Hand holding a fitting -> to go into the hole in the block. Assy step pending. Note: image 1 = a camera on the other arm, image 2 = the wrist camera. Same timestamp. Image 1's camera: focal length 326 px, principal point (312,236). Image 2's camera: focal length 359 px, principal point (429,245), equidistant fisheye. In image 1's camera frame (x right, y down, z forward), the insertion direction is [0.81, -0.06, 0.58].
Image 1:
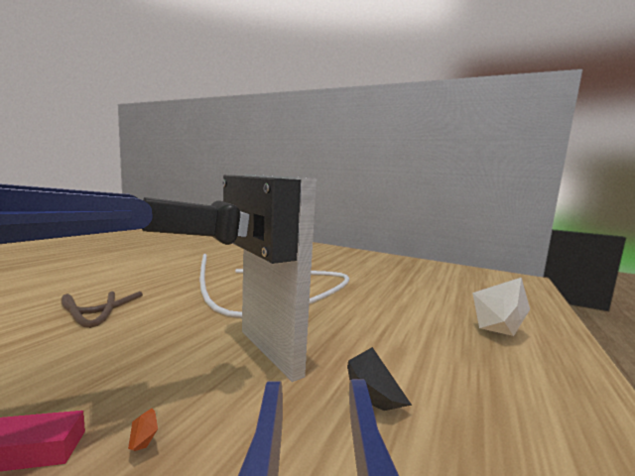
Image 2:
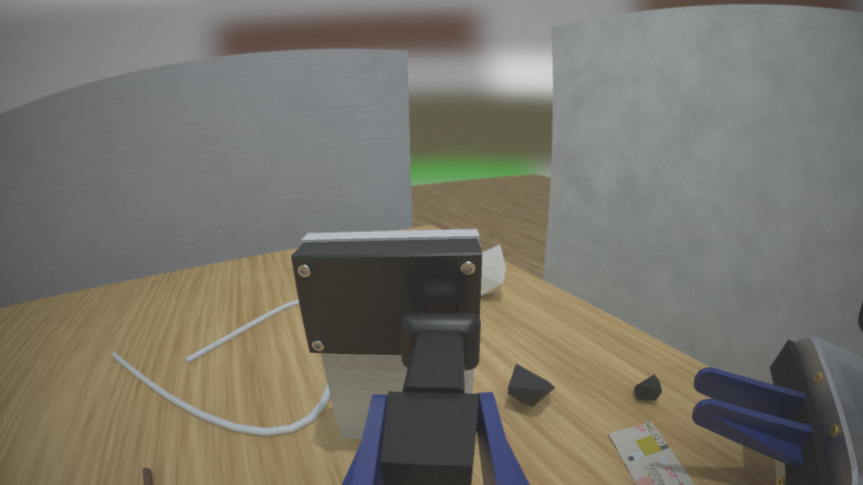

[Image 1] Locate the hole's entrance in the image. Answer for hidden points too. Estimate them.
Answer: (258,227)
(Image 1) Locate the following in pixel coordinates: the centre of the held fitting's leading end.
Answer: (244,223)
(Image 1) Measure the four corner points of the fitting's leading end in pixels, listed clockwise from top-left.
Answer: (242,212), (249,214), (246,236), (239,232)
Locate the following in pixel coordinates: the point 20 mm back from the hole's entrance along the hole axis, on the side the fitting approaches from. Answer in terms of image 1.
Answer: (224,228)
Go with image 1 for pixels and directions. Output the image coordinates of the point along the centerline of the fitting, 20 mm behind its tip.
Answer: (207,220)
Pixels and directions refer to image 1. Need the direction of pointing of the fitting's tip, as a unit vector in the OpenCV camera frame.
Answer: [0.84, 0.07, 0.54]
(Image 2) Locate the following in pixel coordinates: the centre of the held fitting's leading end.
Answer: (441,327)
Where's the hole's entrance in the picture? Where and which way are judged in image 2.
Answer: (440,319)
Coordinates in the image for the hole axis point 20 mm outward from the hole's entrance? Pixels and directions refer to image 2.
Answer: (442,349)
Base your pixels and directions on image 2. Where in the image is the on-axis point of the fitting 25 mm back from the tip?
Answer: (438,361)
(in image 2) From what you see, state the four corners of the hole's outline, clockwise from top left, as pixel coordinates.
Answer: (422,304), (458,304), (458,333), (423,334)
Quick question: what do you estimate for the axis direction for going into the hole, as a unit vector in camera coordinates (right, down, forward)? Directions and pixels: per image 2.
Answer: [0.00, -0.33, 0.94]
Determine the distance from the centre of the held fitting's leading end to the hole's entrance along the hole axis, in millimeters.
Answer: 9
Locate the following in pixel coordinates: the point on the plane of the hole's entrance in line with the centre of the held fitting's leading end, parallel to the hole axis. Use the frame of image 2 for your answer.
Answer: (440,315)
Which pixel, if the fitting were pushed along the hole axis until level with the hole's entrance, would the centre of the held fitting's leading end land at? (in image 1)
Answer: (258,223)
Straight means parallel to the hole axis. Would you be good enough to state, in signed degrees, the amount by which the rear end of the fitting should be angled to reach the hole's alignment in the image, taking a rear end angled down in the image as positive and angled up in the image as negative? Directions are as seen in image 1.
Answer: +8°
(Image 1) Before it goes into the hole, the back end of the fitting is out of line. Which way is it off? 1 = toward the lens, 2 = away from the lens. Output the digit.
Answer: 2
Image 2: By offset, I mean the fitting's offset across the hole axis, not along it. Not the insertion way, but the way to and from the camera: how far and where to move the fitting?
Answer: 2 mm farther from the camera
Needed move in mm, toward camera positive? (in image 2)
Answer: -2 mm
